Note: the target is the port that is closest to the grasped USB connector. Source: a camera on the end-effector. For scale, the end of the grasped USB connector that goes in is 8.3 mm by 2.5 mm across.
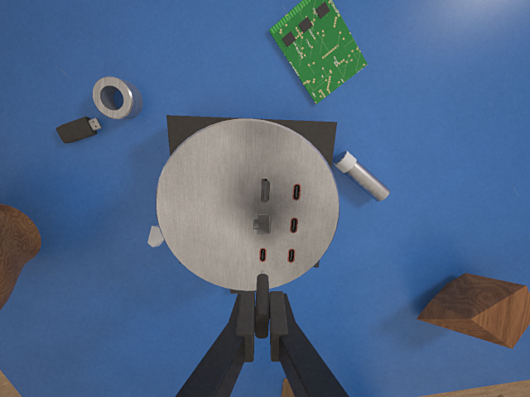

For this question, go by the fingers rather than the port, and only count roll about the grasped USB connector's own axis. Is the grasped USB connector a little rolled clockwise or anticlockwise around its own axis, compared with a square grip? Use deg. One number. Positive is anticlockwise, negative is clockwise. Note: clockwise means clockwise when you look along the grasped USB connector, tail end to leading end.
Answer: -3
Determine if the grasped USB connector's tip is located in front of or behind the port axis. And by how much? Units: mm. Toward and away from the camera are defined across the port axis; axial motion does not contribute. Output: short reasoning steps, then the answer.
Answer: Leading end at x=262, y=276, port at x=262, y=254
Gap along the axis ≈ 21.1 mm
Pushed straight in, it lands at x=262, y=255
Its miss has a component of 0.2 px away from the viewer
Scale that way ≈ 1.39 px/mm
Offset = 0.2 / 1.39 = 0.1 mm
Answer: 0.1 mm behind
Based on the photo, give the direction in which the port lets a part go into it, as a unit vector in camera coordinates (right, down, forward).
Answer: [-0.01, -0.31, 0.95]
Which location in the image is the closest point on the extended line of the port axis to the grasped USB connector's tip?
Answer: x=262, y=276
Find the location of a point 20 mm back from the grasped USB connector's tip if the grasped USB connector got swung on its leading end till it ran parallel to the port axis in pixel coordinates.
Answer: x=262, y=303
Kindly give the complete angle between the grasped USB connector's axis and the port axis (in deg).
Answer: 0
